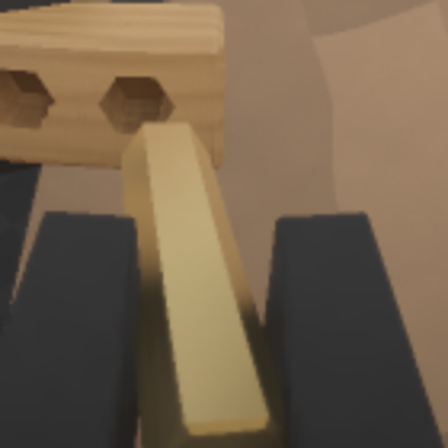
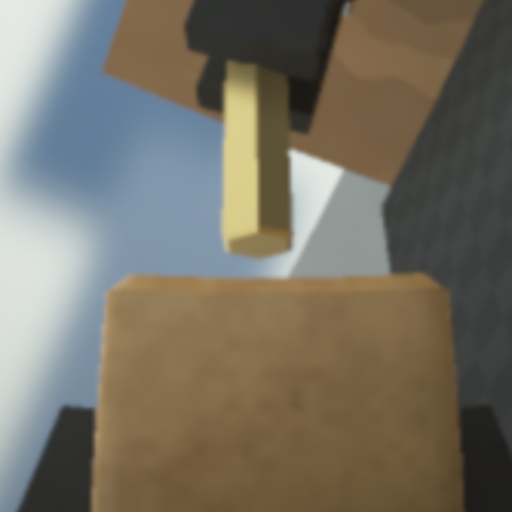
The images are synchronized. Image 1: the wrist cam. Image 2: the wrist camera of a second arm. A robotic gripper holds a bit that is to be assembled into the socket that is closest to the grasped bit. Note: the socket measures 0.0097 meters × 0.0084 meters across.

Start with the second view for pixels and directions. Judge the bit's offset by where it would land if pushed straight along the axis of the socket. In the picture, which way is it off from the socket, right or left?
left
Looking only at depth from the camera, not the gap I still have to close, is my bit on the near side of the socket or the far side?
It's on the far side.
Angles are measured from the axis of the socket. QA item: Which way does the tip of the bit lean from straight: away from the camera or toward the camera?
The tip leans 7° toward the camera.
